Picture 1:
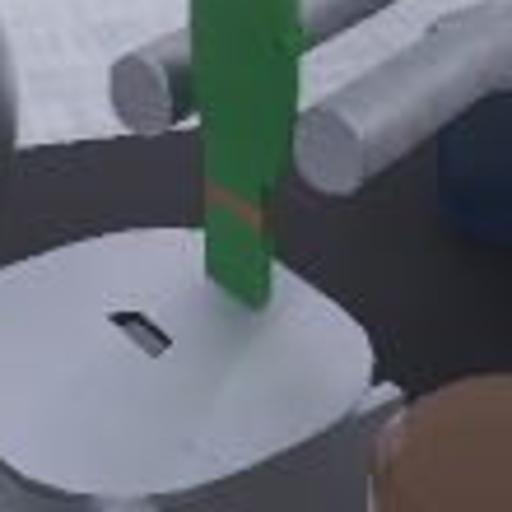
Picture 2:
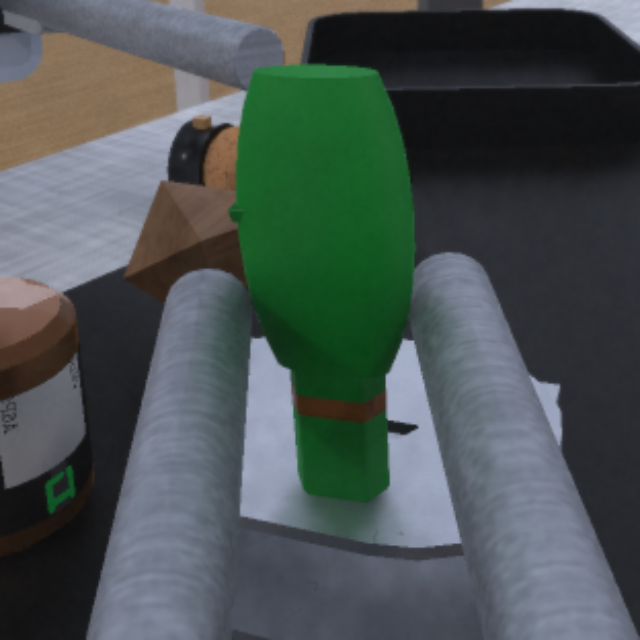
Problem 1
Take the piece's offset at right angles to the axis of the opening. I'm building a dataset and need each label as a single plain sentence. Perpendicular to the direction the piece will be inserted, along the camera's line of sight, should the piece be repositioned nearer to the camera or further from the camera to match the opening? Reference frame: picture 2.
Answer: It should be repositioned further from the camera.

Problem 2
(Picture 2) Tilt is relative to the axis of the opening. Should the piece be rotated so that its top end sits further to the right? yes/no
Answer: yes

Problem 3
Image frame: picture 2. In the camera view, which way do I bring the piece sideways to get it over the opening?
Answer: To the right

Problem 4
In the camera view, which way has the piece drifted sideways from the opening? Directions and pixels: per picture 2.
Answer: To the left
